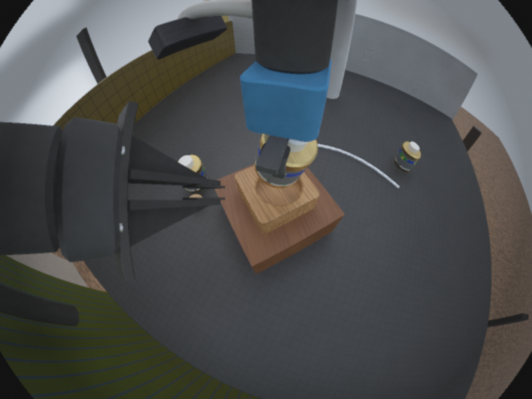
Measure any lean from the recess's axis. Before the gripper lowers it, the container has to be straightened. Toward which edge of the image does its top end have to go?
Left

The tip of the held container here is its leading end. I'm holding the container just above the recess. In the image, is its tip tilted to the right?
No

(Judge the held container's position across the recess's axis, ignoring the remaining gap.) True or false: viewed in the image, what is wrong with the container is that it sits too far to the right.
False

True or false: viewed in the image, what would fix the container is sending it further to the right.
True

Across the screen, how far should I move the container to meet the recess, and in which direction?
3.1 mm to the right

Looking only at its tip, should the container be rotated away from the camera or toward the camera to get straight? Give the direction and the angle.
Toward the camera, 12.1°

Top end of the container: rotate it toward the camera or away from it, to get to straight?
Away
